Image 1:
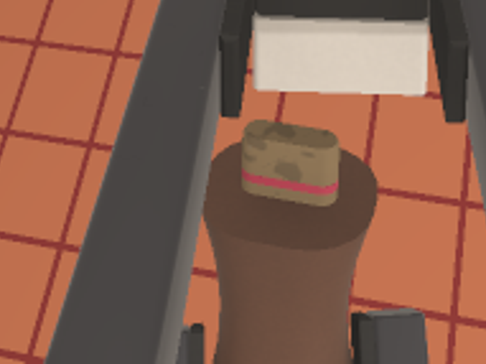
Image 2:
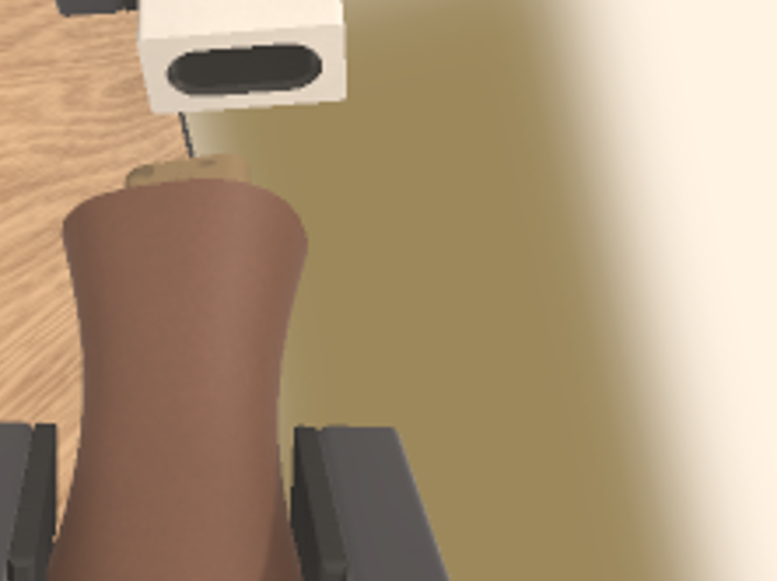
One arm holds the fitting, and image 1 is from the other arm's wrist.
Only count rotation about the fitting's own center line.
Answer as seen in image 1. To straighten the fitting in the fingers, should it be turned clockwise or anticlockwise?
Anticlockwise
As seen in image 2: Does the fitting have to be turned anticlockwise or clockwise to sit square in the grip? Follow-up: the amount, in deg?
18° clockwise
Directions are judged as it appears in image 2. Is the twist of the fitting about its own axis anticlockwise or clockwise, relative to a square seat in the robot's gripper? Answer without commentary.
Anticlockwise
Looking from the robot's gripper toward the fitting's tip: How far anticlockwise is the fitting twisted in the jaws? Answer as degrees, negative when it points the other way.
+18
